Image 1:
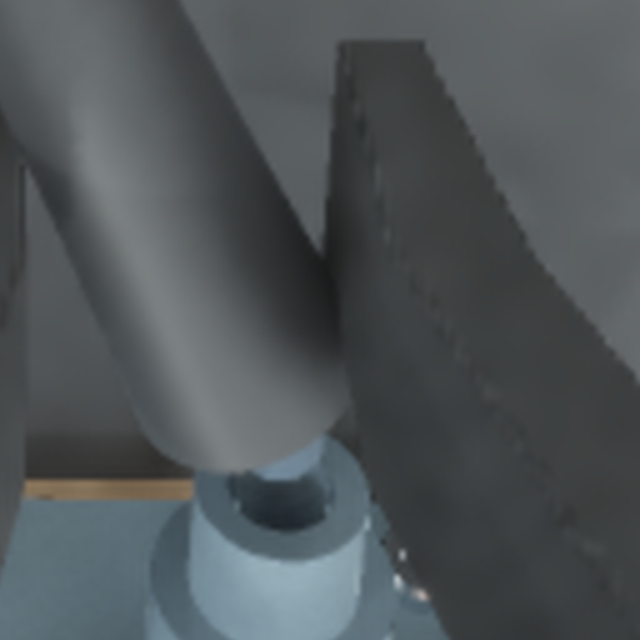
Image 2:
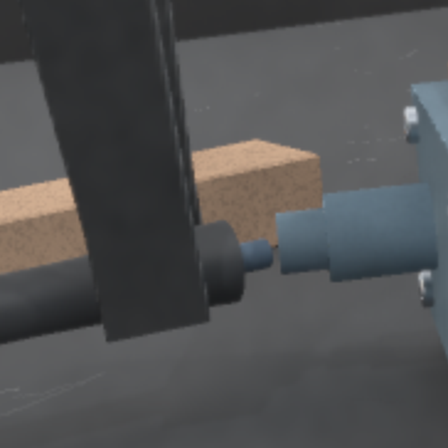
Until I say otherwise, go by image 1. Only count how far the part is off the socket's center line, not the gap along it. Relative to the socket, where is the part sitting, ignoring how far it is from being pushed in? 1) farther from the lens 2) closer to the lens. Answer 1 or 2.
1

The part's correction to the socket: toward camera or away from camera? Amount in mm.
Toward camera, 1.2 mm.

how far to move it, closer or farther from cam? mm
closer, 1.2 mm

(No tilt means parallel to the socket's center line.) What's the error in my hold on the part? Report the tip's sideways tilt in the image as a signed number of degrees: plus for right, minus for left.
22°

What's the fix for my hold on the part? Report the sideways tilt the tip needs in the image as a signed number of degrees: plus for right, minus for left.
-22°
